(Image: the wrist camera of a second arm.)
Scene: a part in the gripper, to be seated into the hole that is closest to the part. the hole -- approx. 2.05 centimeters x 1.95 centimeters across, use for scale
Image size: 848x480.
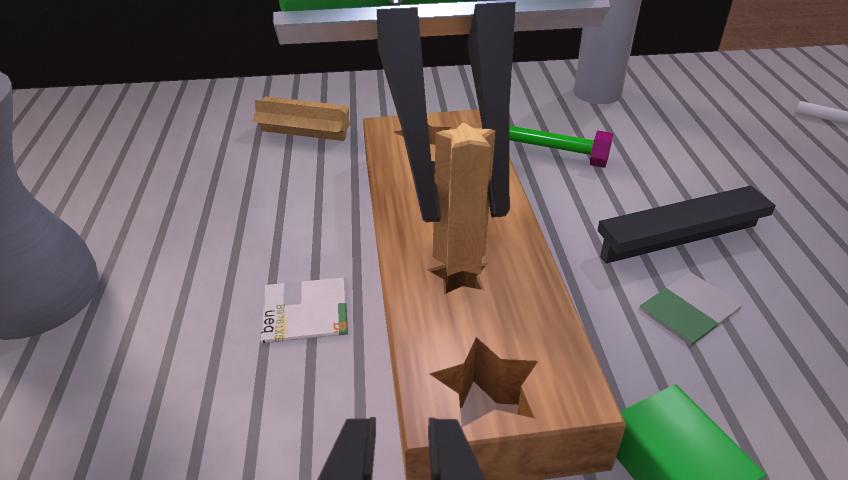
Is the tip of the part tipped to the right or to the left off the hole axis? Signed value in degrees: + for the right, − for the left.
-1
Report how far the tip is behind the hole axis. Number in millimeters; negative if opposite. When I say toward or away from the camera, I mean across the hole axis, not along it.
0.2
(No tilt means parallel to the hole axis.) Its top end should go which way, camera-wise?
Toward the camera.
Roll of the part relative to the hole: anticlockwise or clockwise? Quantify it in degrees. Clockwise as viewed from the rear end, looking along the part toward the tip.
Clockwise, 2°
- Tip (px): [460, 263]
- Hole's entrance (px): [459, 273]
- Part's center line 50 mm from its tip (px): [467, 134]
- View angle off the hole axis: 47°
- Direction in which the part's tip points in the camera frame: [-0.01, 0.83, 0.56]
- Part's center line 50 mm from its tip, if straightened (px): [463, 142]
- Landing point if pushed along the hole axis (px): [460, 273]
